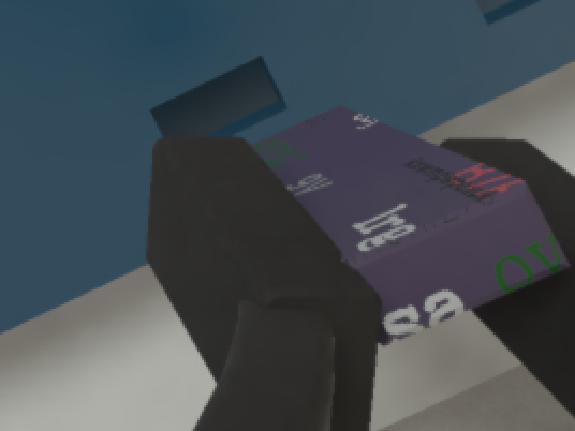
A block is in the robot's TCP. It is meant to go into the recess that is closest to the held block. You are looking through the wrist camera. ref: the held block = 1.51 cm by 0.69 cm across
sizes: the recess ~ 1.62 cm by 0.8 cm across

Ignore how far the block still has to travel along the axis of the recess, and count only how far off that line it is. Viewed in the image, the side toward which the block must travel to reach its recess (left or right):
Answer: Left
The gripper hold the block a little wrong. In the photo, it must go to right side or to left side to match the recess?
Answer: Left side
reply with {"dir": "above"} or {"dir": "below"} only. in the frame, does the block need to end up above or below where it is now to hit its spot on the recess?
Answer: {"dir": "below"}
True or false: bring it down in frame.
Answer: True
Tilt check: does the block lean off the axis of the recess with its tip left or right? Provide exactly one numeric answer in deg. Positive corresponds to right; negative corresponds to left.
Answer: 5
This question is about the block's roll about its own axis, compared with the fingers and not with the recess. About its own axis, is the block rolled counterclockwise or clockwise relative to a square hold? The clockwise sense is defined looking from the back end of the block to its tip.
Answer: Counterclockwise
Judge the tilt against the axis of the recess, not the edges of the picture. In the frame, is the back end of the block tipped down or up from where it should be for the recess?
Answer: up
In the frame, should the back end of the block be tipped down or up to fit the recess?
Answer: down
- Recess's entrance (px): (218, 109)
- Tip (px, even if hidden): (290, 160)
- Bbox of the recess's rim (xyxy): [149, 55, 288, 162]
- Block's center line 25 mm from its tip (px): (350, 198)
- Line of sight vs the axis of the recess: 22°
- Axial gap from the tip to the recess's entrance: 25.6 mm
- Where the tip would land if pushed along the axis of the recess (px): (227, 98)
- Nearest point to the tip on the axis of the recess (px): (280, 172)
